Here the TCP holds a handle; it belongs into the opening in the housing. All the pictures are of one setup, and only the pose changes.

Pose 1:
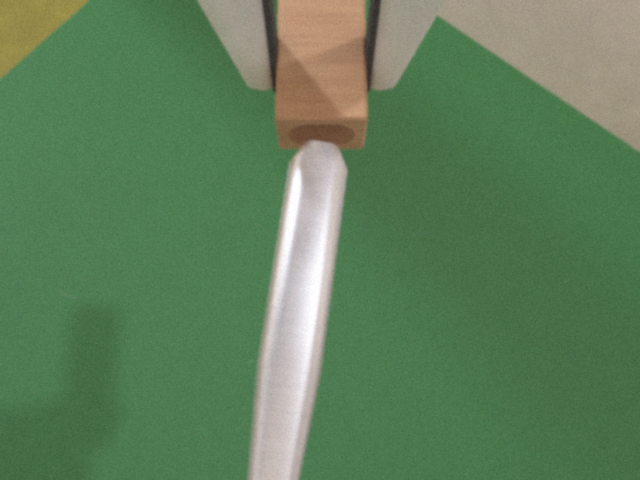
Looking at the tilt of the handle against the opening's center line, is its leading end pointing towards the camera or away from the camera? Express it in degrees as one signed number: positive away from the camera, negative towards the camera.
0

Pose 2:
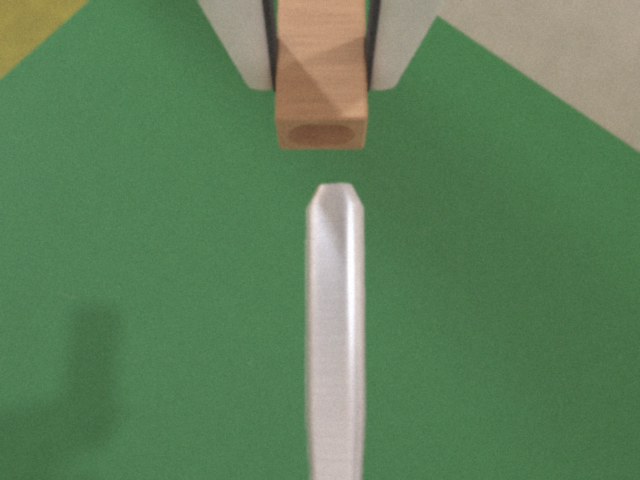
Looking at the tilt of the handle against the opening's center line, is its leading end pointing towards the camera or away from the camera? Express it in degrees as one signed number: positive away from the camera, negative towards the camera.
-7

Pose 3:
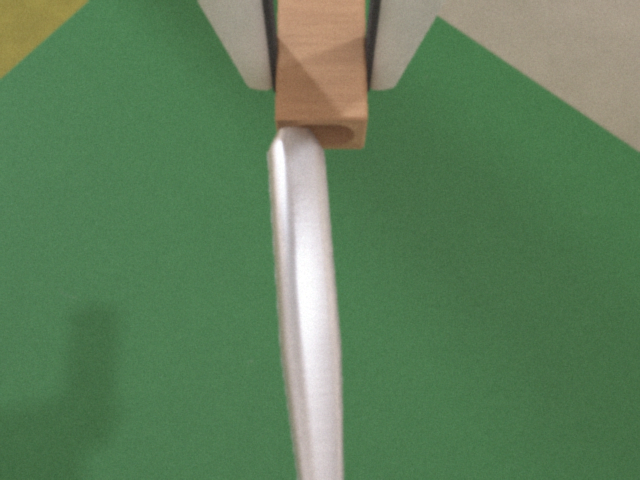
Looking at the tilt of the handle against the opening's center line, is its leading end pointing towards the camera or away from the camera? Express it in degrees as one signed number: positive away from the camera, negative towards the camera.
-3

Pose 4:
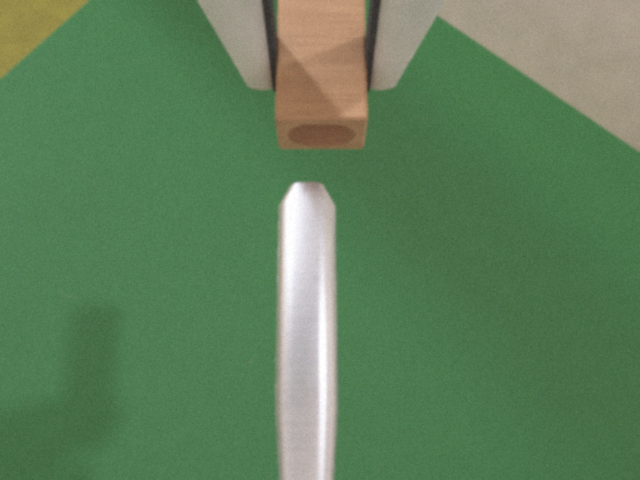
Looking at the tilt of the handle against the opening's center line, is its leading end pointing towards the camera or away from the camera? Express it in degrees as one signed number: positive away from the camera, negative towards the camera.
3

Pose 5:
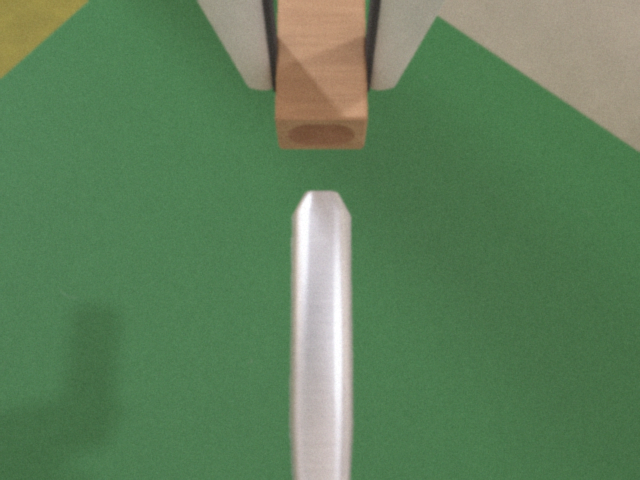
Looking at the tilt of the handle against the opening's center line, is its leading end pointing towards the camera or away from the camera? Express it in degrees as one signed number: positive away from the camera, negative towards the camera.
0

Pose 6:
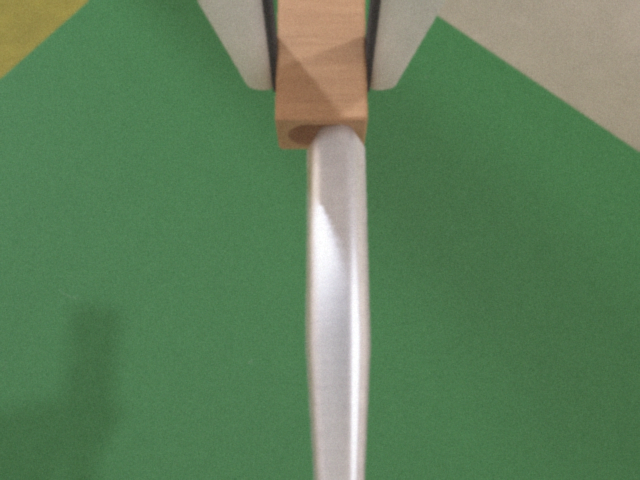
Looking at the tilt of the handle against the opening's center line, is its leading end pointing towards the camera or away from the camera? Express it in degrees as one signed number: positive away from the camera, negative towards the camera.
5

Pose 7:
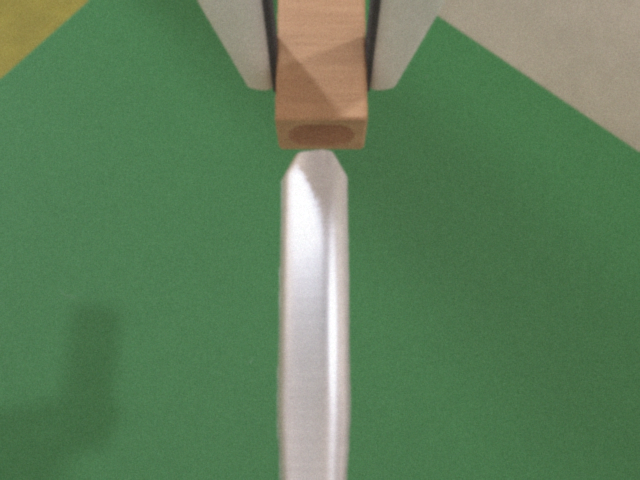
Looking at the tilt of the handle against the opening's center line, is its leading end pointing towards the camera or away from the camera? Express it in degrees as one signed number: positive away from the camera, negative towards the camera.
0

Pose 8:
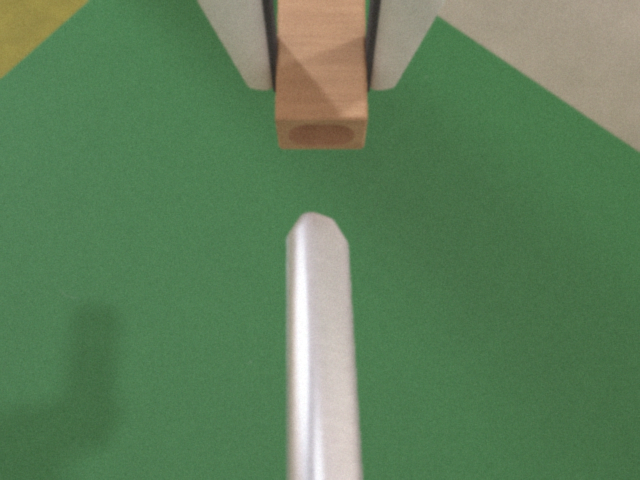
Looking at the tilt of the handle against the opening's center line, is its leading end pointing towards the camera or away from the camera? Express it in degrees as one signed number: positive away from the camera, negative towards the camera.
16
